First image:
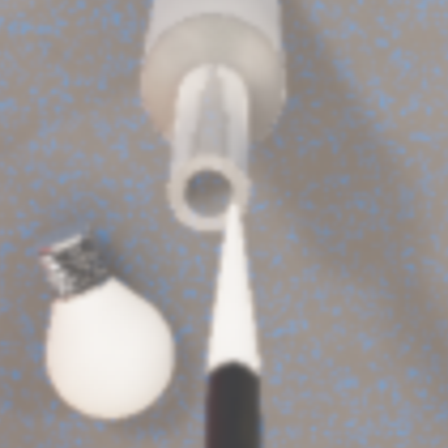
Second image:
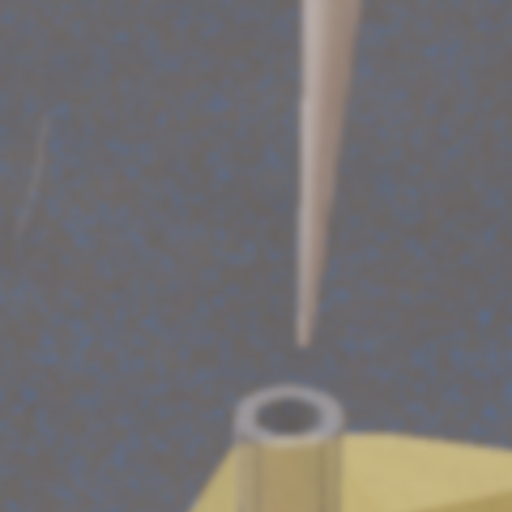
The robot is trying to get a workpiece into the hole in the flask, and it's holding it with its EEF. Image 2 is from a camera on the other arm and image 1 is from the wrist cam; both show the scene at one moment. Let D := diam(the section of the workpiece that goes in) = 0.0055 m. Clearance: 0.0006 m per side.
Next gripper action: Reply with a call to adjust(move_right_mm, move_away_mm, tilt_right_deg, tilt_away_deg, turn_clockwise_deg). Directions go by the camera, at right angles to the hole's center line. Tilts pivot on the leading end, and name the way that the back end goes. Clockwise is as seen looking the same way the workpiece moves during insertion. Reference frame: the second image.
adjust(-1.5, -2.8, -4, 2, 0)
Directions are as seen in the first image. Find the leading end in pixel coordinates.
(233, 209)
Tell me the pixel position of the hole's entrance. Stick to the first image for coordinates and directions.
(208, 193)
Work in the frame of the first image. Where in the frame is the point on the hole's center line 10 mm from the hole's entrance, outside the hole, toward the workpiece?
(207, 219)
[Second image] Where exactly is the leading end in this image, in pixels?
(304, 341)
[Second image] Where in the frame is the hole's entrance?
(289, 416)
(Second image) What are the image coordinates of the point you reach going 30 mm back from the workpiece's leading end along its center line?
(327, 72)
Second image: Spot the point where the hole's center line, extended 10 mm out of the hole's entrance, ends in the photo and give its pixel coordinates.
(289, 328)
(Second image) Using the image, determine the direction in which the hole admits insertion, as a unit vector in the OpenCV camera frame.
[-0.05, 0.84, 0.54]
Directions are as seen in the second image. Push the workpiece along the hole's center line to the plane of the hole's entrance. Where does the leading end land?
(304, 399)
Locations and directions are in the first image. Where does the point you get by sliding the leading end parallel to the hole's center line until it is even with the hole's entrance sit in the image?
(233, 192)
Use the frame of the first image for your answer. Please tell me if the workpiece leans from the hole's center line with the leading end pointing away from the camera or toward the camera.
Toward
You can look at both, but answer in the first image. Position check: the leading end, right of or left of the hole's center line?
Right
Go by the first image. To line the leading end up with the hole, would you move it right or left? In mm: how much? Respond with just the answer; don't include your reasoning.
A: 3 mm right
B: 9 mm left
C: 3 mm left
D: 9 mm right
C
